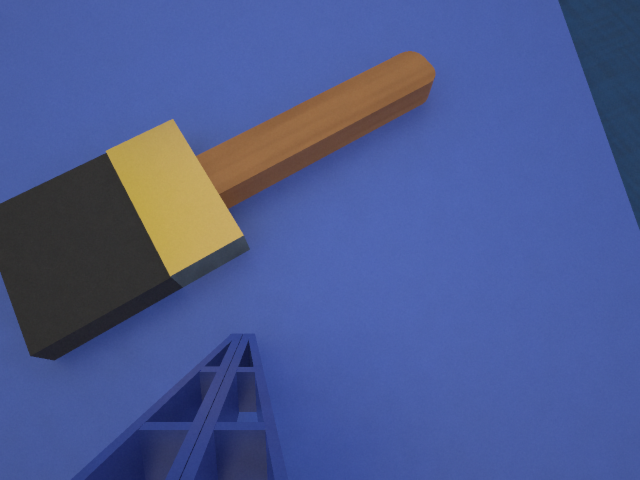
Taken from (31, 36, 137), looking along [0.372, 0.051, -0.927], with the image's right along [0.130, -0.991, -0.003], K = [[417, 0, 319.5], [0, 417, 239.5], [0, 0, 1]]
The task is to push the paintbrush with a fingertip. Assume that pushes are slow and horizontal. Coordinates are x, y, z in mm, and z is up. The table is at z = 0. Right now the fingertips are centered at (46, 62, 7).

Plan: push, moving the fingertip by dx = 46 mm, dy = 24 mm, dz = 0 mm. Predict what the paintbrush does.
It slides along with almost no turn.

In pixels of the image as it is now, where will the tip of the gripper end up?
(203, 203)

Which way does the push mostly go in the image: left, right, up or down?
up

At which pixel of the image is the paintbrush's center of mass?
(196, 190)
